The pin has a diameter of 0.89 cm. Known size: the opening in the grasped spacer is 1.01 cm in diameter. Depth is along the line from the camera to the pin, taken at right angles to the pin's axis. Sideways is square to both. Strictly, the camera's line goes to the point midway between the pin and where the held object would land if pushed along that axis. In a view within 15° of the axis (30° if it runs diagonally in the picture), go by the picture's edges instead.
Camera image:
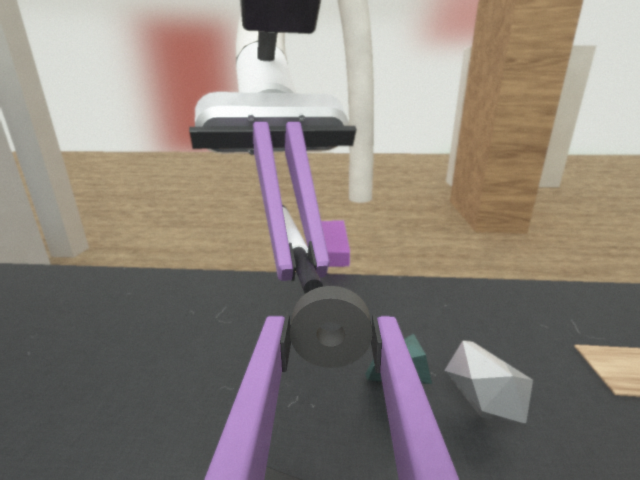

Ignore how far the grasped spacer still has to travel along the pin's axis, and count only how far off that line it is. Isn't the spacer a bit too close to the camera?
No
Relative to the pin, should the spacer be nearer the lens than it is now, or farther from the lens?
Nearer
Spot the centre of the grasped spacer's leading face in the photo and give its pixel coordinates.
(330, 319)
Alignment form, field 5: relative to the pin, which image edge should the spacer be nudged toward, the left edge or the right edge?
Left edge
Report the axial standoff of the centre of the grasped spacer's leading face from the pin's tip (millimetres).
24.3 mm
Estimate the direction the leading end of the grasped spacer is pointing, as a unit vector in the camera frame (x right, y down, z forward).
[0.03, -0.36, 0.93]
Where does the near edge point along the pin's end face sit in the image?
(309, 280)
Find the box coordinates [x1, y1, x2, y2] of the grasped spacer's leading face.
[292, 285, 369, 351]
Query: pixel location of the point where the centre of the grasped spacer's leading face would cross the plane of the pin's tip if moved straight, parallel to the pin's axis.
(316, 289)
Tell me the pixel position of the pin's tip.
(313, 288)
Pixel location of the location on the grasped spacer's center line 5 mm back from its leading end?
(330, 327)
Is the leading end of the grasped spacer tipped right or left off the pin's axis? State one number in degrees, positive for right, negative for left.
14
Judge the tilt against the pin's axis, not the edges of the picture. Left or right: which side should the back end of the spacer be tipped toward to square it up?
Right
